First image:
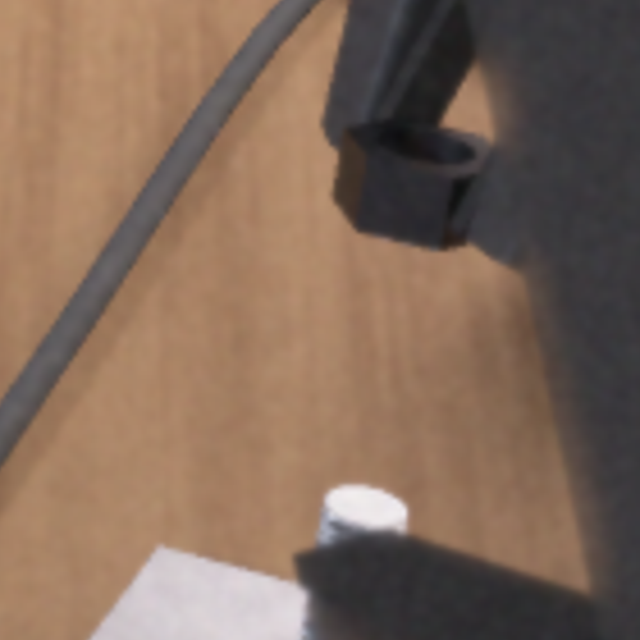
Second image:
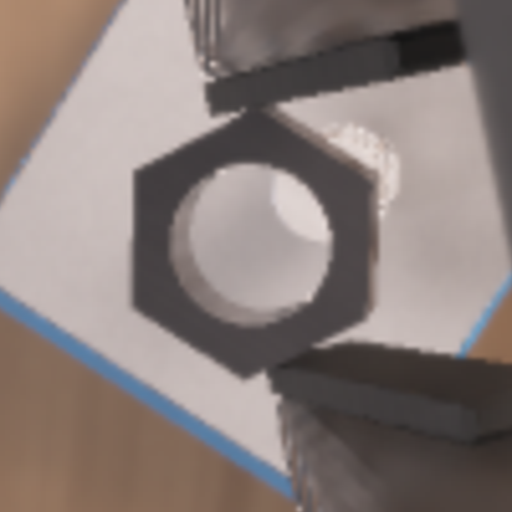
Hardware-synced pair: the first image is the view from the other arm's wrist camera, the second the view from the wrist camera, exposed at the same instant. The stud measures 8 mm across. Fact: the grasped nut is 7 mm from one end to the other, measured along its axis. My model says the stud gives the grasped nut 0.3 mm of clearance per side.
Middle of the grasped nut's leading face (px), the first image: (413, 220)
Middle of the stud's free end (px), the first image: (366, 505)
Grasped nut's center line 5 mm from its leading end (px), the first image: (423, 166)
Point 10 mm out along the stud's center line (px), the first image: (384, 406)
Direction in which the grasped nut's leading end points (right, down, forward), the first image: [-0.14, 0.91, 0.39]
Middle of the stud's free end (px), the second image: (327, 190)
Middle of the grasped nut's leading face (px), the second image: (265, 233)
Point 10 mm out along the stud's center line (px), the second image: (313, 200)
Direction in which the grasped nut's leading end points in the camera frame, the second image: [0.15, -0.11, 0.98]
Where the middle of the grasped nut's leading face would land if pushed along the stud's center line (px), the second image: (315, 198)
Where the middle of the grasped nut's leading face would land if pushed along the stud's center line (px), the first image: (359, 508)
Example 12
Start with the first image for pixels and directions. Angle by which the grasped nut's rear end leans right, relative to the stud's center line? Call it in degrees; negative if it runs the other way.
0
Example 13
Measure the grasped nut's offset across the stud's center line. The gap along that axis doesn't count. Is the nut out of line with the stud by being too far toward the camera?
Yes
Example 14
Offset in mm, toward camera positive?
0.8 mm
